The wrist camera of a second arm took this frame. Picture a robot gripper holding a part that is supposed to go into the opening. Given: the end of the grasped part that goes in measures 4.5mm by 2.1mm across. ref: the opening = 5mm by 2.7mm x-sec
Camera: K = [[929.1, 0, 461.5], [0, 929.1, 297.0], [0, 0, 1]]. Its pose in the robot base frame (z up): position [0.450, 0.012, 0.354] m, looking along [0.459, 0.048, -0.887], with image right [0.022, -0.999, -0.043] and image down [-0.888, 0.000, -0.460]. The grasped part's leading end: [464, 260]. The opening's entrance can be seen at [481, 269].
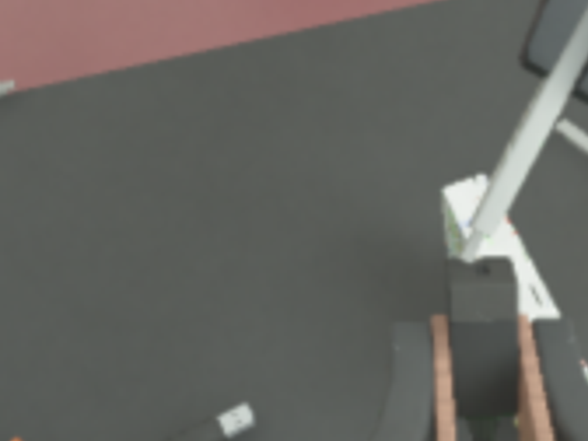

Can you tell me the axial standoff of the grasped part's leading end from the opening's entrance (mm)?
1 mm
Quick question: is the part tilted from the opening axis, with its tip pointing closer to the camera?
yes
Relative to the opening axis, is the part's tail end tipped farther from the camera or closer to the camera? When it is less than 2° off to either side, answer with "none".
farther
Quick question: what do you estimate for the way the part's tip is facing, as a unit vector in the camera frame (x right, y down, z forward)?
[-0.47, 0.88, 0.02]
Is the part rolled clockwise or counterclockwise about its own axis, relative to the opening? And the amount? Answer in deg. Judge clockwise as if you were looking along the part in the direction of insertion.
Unclear from this view: somewhere between 37° clockwise and 23° counterclockwise. I'd look again from closer, or from another side.
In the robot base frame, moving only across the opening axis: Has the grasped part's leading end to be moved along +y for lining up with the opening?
no
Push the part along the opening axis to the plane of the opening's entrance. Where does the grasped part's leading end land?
[464, 267]
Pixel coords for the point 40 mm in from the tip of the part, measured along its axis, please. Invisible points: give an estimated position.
[578, 43]
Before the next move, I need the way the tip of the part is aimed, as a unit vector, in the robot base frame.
[-0.78, 0.47, -0.41]
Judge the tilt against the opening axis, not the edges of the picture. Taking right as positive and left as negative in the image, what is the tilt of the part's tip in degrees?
-29°
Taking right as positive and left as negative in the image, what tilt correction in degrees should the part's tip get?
29°
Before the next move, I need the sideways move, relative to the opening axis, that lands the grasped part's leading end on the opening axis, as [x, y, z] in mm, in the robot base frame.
[-1.0, -2.8, 0.8]
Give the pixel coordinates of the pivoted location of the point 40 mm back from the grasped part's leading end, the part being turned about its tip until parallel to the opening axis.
[459, 5]
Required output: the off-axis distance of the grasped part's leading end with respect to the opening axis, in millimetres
3 mm
